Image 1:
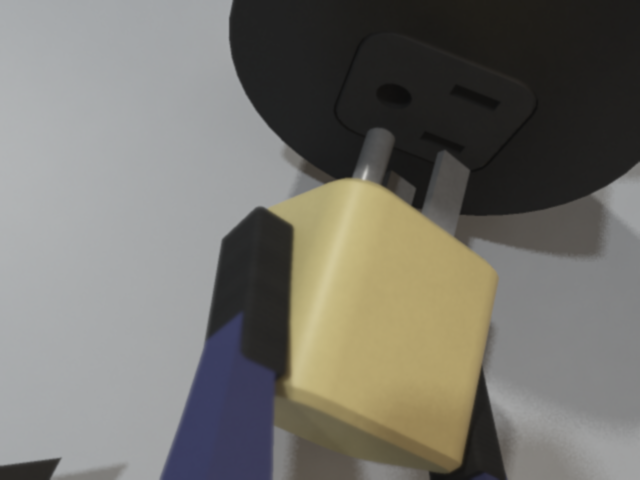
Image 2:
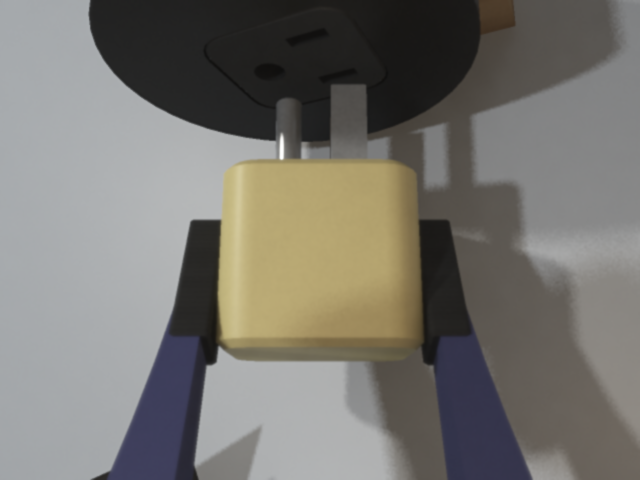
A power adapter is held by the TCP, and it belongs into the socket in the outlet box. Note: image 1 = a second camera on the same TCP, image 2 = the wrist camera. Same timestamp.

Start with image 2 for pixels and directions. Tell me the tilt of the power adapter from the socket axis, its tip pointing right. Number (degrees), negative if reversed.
-1
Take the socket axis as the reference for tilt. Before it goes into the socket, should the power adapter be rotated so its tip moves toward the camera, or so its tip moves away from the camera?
It should be rotated so its tip moves away from the camera.
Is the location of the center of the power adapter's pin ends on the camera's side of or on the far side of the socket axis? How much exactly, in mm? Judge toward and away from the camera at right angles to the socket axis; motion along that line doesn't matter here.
far side, 8 mm
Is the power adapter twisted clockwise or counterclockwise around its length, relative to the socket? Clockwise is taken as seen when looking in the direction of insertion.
clockwise
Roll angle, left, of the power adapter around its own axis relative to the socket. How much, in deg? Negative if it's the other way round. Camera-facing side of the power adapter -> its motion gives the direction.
-26
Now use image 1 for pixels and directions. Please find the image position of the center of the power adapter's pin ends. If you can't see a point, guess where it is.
(406, 153)
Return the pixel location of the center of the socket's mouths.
(428, 110)
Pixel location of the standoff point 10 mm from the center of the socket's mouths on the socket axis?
(414, 160)
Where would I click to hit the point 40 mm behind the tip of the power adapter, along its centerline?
(339, 379)
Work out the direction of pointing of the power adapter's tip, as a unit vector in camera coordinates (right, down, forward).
[0.30, -0.86, 0.40]
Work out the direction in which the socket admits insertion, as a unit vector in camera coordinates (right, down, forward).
[0.29, -0.85, 0.44]
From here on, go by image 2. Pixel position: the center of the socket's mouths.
(298, 64)
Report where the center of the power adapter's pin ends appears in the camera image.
(319, 102)
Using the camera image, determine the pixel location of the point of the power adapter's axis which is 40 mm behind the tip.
(319, 310)
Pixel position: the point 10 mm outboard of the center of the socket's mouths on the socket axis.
(296, 114)
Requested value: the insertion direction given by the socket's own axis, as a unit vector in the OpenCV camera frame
[0.01, -0.95, 0.31]
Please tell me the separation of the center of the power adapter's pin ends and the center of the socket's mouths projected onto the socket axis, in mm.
3 mm
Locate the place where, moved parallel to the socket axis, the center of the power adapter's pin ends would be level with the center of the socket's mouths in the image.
(320, 88)
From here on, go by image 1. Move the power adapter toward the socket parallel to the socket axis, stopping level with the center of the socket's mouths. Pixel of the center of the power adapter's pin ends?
(410, 140)
